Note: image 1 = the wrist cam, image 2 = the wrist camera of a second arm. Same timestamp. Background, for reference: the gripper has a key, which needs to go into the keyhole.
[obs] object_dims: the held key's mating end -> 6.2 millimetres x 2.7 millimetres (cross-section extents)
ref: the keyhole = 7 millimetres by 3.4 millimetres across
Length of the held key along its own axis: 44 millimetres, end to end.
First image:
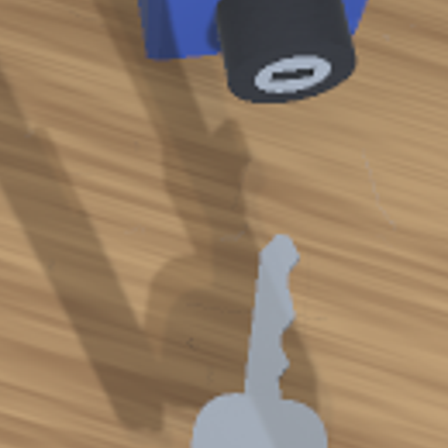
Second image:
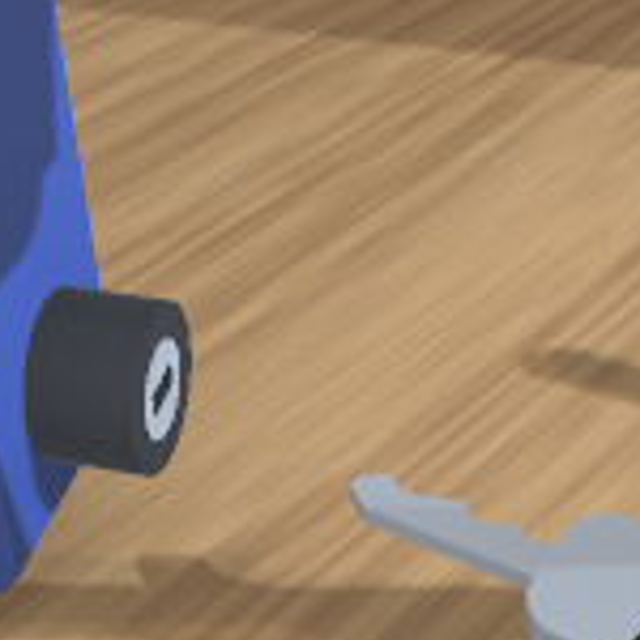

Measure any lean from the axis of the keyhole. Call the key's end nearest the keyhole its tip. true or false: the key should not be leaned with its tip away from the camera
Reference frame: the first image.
true
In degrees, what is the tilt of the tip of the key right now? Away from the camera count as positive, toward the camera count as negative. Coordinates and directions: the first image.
+2.8°
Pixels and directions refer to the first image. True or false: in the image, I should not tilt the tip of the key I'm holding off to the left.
False
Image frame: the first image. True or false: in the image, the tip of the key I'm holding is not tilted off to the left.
True
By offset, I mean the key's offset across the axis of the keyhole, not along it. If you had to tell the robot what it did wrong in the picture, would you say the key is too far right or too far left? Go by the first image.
I'd say it's too far left.
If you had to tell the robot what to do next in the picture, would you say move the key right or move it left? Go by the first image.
I'd say move it right.
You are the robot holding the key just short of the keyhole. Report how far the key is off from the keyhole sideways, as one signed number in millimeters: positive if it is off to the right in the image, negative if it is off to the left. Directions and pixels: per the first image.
-7 mm
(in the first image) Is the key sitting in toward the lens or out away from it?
out
